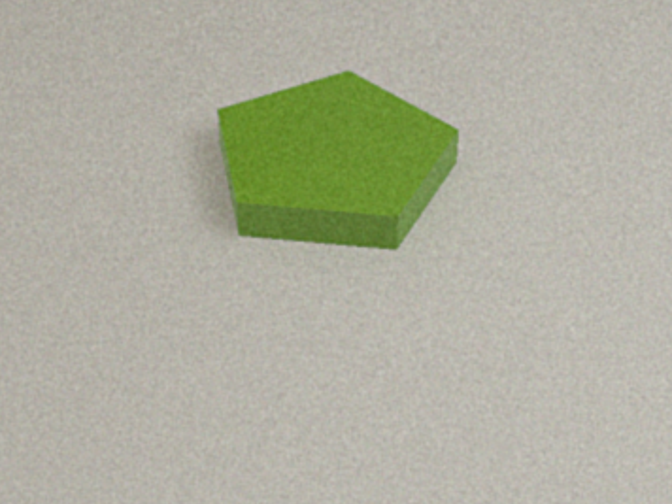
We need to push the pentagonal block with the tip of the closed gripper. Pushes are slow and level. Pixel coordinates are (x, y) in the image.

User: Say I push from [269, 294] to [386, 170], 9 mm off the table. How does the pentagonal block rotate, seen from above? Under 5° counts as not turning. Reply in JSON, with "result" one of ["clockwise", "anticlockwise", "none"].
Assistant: {"result": "anticlockwise"}
